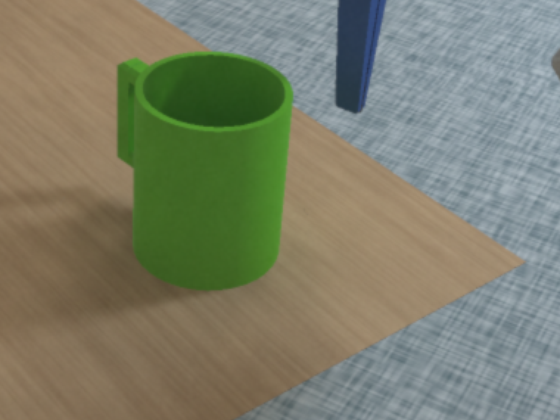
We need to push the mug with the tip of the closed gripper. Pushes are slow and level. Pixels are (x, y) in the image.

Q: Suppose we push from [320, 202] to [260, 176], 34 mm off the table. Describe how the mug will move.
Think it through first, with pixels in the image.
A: In the image, it goes mostly left.
The center of mass is at [200, 173]. Projected to the push's height, it's at [200, 180].
The push's line passes above the center of mass.
Pushing left, above the center of mass, turns it counterclockwise.
Answer: It slides, and turns counterclockwise by about 10° (seen from above).
